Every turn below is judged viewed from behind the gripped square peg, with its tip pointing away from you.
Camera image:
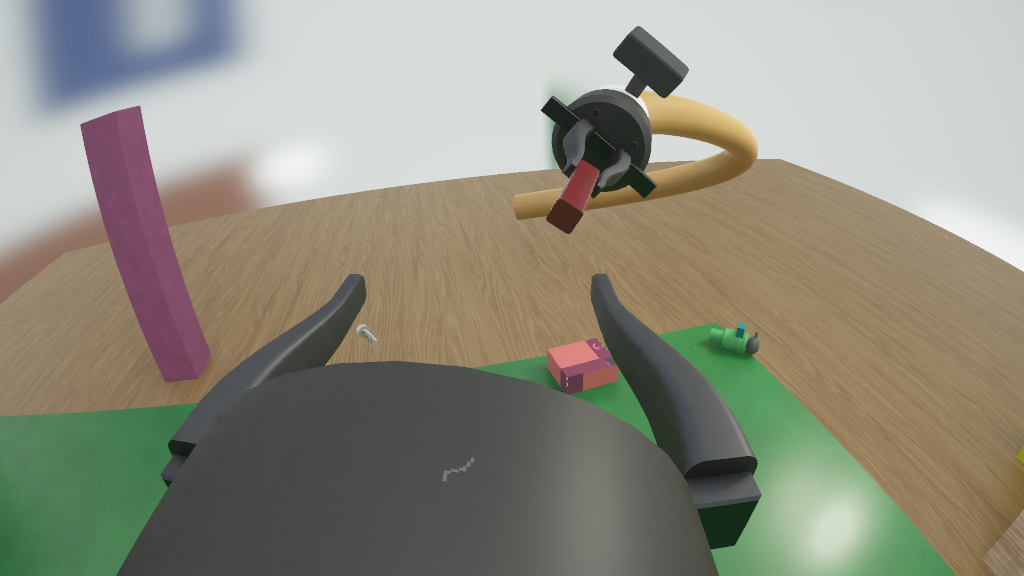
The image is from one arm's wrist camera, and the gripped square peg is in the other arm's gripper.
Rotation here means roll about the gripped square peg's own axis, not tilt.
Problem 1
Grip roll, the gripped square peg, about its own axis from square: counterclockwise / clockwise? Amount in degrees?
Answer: 8° clockwise
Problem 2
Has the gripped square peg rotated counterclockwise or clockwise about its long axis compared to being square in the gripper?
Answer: Clockwise
